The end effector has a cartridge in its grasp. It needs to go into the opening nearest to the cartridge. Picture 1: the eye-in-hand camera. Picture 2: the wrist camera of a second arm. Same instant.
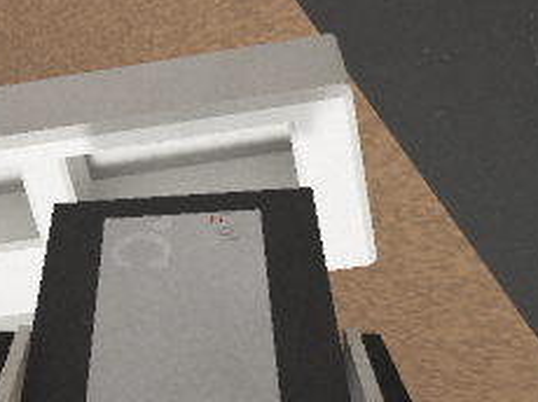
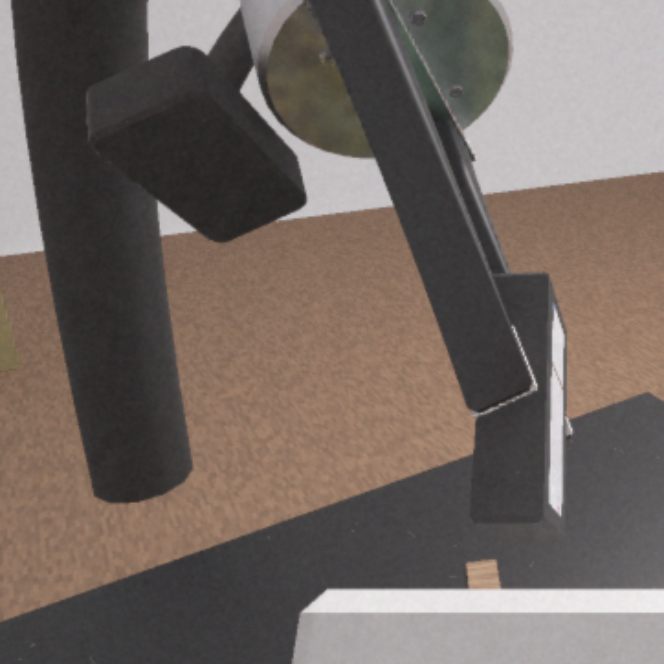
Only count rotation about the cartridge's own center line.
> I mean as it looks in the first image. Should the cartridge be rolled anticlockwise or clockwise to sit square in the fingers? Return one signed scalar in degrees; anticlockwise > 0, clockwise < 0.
-5
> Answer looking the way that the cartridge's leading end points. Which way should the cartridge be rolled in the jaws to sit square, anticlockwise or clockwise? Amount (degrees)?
Clockwise, 5°
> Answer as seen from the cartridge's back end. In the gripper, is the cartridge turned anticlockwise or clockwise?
Anticlockwise
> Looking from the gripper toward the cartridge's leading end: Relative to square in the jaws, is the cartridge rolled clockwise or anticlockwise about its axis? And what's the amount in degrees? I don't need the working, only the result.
Anticlockwise, 5°
